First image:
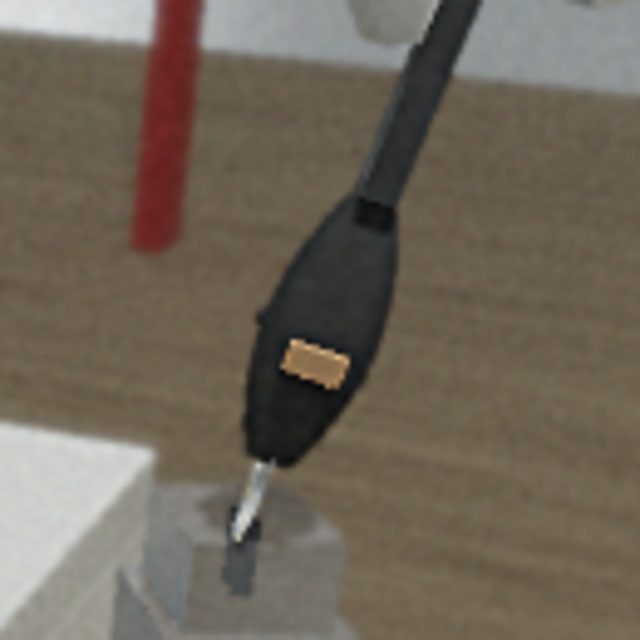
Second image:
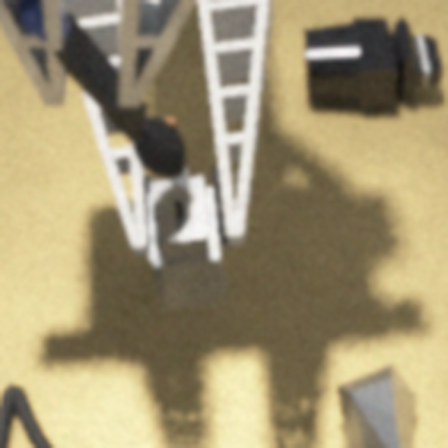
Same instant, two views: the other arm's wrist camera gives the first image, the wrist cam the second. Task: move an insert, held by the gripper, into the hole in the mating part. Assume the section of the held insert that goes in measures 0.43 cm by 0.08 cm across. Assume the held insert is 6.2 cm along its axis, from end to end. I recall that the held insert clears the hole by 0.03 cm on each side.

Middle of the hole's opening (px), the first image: (244, 513)
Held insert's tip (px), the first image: (235, 536)
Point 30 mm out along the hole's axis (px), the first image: (300, 70)
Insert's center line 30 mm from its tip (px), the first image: (417, 93)
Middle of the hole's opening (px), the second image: (179, 209)
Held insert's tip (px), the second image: (187, 181)
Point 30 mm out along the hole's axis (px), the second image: (158, 118)
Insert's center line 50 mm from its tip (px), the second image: (68, 42)
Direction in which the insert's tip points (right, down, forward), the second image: [0.45, 0.42, 0.79]
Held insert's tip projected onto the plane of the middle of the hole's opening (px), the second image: (187, 181)
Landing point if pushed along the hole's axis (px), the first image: (234, 540)

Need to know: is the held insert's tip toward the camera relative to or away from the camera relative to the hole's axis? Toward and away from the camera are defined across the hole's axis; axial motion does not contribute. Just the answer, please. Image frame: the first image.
Toward

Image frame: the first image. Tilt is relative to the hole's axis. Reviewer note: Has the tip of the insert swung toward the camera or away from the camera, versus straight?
The tip has swung 8° toward the camera.

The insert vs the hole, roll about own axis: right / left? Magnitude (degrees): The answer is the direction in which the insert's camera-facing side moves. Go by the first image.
Hard to tell from this view: somewhere between 23 deg left and 13 deg right. I'd look again from closer, or from another side.

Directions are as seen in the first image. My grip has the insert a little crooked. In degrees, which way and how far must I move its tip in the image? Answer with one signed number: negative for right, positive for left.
-15°

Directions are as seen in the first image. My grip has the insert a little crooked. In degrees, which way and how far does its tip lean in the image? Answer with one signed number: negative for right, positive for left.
15°

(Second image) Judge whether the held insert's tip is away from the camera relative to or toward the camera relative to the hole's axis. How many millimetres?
Away, 5.9 mm

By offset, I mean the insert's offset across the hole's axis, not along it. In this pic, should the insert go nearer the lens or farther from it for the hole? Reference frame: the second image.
Nearer
